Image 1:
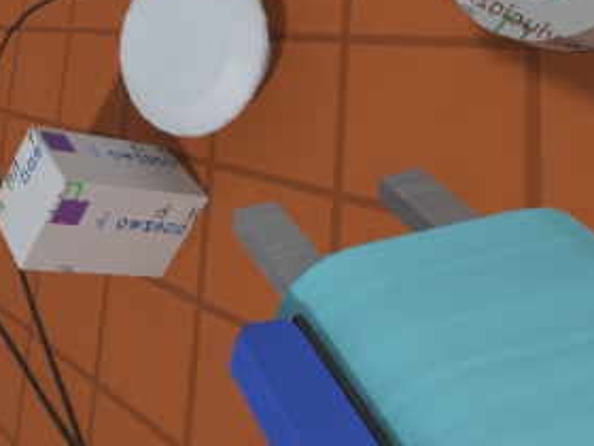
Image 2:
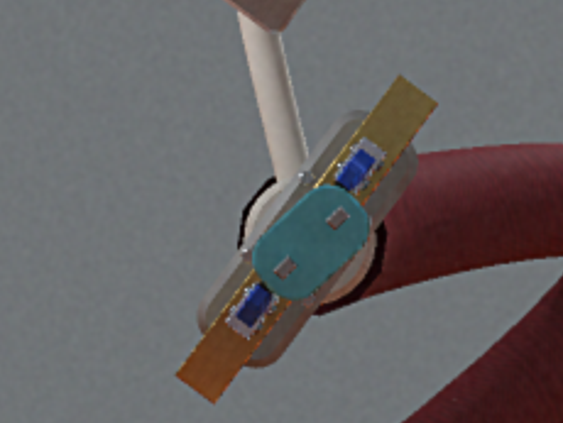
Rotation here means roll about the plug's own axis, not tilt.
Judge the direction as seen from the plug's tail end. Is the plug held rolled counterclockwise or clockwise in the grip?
Counterclockwise
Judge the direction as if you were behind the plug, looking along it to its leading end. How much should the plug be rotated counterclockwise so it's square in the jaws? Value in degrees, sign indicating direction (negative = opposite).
-10
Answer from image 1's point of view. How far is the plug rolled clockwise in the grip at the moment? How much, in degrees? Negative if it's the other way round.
-10
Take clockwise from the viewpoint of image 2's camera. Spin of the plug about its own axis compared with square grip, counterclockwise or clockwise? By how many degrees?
10 deg clockwise
